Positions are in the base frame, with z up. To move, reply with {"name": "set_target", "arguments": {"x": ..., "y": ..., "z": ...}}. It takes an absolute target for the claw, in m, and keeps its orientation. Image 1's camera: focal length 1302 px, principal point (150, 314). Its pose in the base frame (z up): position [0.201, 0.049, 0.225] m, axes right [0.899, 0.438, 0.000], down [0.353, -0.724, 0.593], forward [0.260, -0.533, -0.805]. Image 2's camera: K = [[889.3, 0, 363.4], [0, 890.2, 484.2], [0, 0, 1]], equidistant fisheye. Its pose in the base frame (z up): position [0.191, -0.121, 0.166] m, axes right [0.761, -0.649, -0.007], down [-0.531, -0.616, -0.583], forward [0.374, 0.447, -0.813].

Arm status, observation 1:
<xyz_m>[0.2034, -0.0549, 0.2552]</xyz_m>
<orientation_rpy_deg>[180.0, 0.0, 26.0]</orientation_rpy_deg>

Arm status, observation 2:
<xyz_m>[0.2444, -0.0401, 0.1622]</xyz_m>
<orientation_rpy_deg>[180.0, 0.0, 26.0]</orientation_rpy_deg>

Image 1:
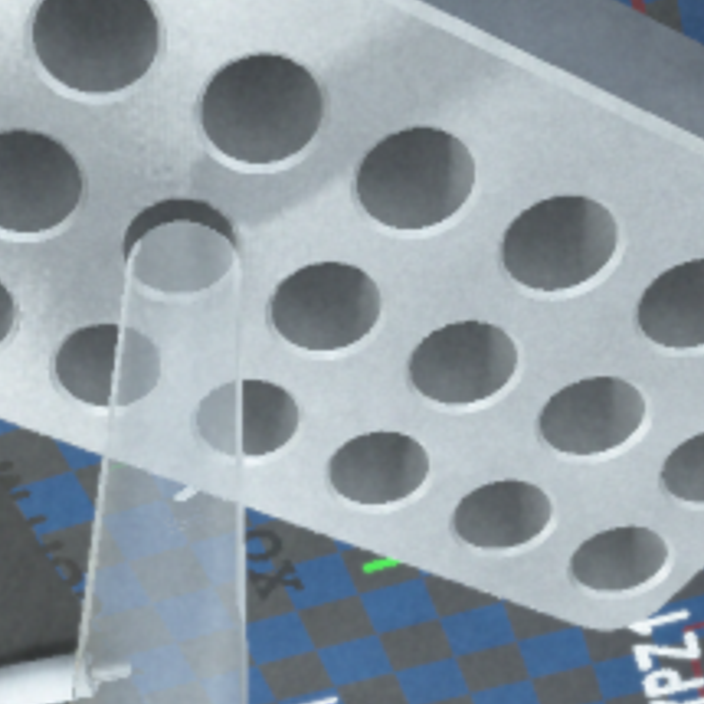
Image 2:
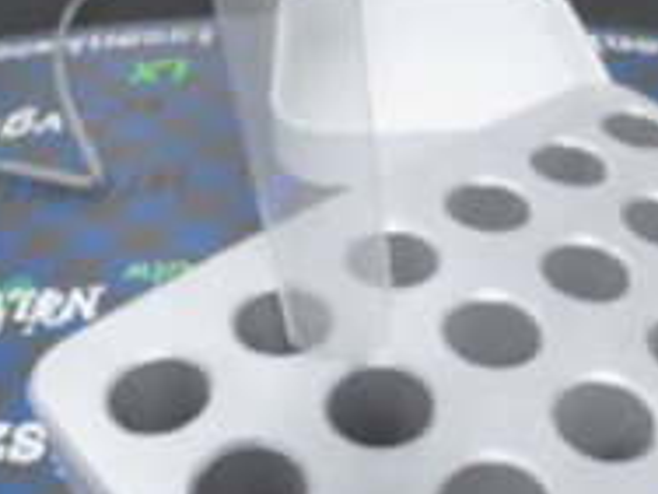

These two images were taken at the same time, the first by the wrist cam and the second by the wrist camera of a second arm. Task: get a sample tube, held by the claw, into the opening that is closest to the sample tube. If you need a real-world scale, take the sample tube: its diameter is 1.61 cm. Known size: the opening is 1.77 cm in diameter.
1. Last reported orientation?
[180.0, 0.0, 26.0]
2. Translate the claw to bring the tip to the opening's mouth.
{"name": "set_target", "arguments": {"x": 0.2471, "y": -0.0462, "z": 0.1480}}
